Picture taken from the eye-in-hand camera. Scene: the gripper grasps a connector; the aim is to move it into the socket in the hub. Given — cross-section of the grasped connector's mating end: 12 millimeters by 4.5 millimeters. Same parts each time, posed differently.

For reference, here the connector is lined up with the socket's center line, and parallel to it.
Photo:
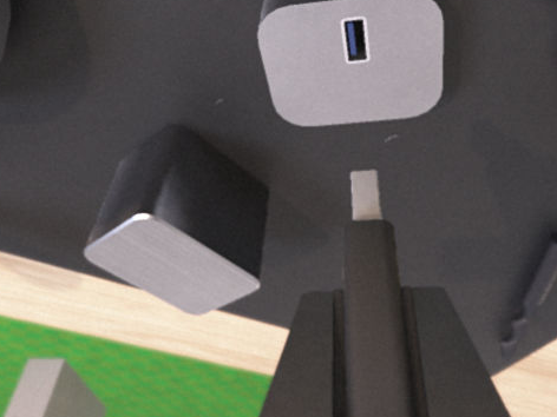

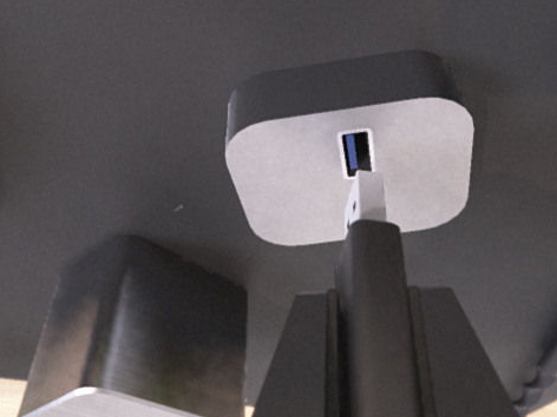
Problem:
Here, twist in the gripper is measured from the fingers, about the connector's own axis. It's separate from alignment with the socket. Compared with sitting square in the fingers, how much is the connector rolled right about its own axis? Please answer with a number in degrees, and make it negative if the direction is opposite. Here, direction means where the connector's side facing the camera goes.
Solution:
17
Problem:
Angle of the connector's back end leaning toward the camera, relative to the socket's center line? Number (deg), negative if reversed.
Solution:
3
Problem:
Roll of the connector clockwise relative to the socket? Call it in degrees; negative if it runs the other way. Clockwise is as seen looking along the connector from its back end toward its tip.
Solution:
17
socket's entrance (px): (357, 154)

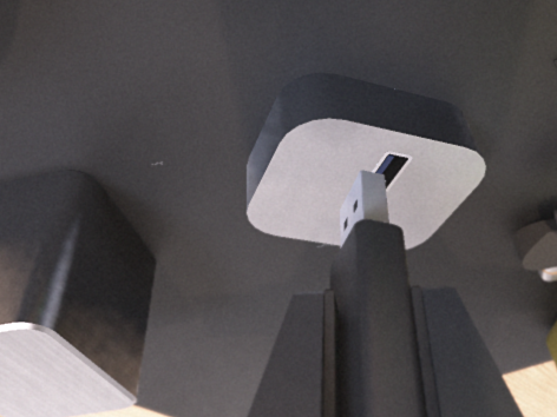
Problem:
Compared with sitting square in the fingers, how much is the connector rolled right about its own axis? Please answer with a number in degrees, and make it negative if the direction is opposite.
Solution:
24
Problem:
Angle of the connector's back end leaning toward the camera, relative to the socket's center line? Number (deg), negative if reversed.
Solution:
4
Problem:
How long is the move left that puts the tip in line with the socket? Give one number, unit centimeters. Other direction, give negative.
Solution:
-0.53
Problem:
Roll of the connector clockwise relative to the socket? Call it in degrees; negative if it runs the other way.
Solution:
-5
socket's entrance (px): (385, 174)

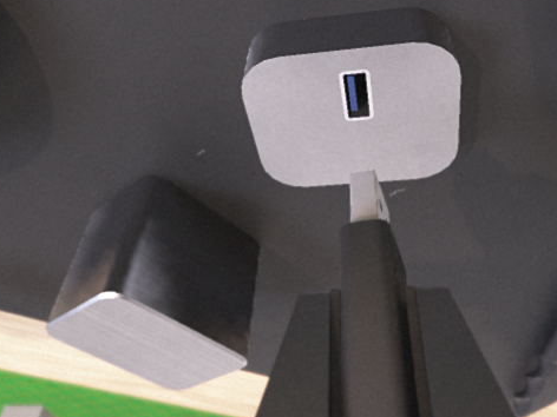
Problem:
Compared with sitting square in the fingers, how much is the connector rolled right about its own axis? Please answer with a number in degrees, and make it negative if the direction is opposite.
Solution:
-9
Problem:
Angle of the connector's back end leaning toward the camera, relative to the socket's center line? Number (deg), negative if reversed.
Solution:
0
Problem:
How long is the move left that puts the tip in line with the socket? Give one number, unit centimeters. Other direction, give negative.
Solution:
0.11
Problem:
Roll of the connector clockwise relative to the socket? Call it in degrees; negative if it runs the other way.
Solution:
-9
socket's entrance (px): (356, 96)

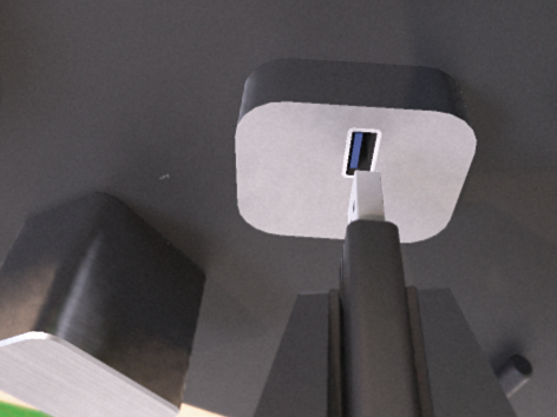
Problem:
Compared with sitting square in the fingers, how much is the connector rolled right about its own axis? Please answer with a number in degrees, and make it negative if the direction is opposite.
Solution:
12
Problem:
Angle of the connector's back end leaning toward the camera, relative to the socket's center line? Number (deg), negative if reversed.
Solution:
0
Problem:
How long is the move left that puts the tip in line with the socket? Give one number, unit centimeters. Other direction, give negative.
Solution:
0.00
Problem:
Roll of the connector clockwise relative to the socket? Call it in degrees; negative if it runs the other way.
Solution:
0
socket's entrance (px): (360, 154)
